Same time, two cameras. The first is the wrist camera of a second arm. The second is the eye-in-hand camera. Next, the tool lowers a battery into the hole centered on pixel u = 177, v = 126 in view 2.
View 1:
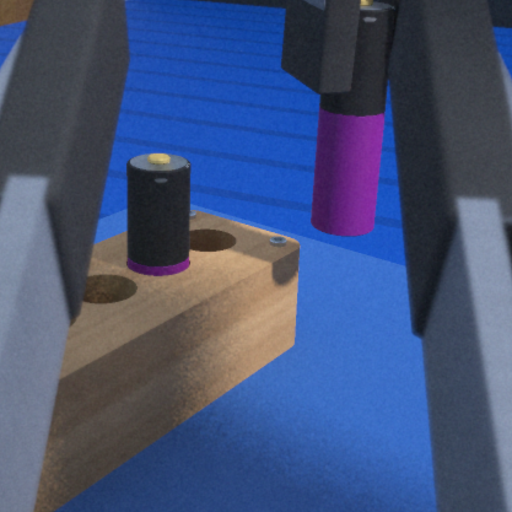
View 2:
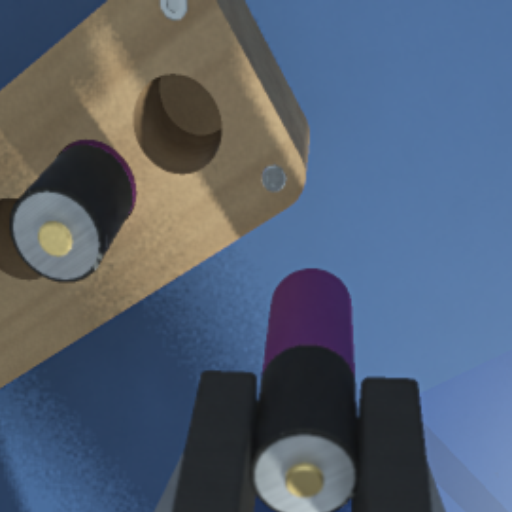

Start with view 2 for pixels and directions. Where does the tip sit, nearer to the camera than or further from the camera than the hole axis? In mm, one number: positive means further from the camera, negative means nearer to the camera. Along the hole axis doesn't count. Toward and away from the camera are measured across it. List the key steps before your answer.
View 2: tip at x=311, y=307, hole at x=177, y=126
View 1: tip at x=342, y=225, hole at x=206, y=240
Let g be the gap along the axis, d the offset away from view 2's camera, and s the offset to the right in view 2
s ≈ 29.4 mm
In view 2 it looks 9.2 mm out along the axis: 0.28 g + 0.9 d - 0.34 s = 9.2
In view 1 it looks 3.9 mm out along the axis: 0.93 g - 0.38 d + 0.03 s = 3.9
Solving: g = 10.6 mm, d = 18.0 mm
=> 18.0
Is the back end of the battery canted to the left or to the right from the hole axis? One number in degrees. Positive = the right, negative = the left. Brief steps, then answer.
Tip at x=311, y=307
50 mm back along its center line: x=304, y=477
If it were straight, that would be at x=300, y=474
The difference has a component of 5.2 px to the right
At about 7.69 px/mm, that's 5.2 / 7.69 = 0.7 mm
Its back end leans asin(0.7 / 50) = 1° that way, so its tip points to the left
=> 1
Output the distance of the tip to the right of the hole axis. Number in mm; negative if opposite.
29.4
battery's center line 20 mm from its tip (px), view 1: x=349, y=141
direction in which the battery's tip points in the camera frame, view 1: [-0.04, 0.95, 0.31]
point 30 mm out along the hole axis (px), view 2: x=143, y=182
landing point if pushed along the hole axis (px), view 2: x=312, y=282
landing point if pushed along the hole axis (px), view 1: x=338, y=268
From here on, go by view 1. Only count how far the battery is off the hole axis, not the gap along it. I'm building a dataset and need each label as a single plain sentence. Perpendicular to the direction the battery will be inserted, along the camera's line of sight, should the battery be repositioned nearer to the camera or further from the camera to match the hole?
It should be repositioned further from the camera.
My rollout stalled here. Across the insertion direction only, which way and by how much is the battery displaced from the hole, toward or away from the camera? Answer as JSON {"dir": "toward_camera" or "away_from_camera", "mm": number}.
{"dir": "toward_camera", "mm": 13.5}
